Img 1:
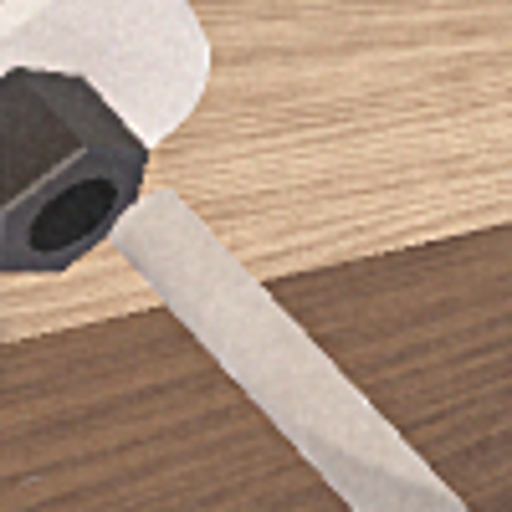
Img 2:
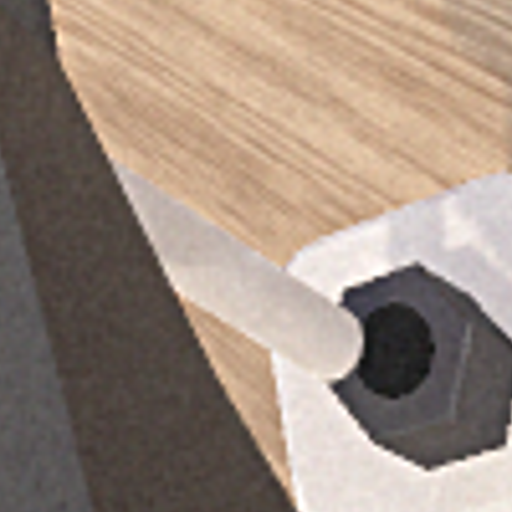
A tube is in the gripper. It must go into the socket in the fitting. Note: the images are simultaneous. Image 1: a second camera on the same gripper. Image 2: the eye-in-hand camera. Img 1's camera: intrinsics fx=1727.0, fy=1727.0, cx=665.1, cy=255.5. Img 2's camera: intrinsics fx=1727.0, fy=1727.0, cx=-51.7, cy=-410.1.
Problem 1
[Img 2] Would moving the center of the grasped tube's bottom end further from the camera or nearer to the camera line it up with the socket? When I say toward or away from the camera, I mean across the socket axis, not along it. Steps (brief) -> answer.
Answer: Img 2: leading end at (332, 344), socket at (393, 350)
Img 1: leading end at (142, 217), socket at (72, 215)
Let g be the gap along the axis, d the offset away from img 2's camera, and s the offset downward in img 2
s ≈ 2.3 mm
In img 2 it looks 5.3 mm out along the axis: 0.55 g + 0.84 d - 0.01 s = 5.3
In img 1 it looks 3.8 mm out along the axis: 0.88 g + 0.32 d - 0.37 s = 3.8
Solving: g = 3.9 mm, d = 3.8 mm
Answer: Nearer

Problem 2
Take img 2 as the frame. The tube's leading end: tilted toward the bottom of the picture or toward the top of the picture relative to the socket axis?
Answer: Down

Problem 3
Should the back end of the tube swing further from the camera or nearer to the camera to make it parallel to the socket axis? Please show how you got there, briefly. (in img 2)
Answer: If it were straight, the tube would be seen about 35° from end-on
It's seen about 39° from end-on
Its back end leans 39 - 35 = 4° further from the camera, so its leading end points nearer to the camera
Answer: Nearer
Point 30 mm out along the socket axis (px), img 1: (288, 463)
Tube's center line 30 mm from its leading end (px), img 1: (370, 465)
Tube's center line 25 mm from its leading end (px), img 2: (173, 243)
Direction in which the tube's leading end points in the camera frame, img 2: [0.68, 0.57, 0.47]
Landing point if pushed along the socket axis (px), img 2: (353, 355)
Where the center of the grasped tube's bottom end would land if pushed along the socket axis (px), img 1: (116, 187)

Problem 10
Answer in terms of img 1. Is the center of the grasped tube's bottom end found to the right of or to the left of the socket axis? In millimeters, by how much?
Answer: Right, 4.4 mm

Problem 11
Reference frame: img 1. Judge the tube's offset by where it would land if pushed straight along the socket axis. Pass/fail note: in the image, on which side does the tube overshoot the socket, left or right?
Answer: Right
